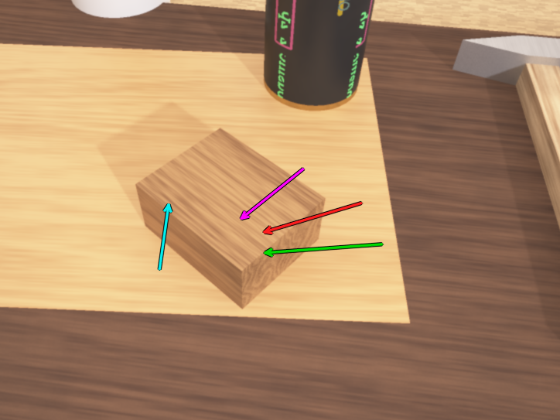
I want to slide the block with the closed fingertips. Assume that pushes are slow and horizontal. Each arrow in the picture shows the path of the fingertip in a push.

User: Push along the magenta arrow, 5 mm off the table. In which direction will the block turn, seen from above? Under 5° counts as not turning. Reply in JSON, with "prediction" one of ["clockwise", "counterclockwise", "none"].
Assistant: {"prediction": "none"}
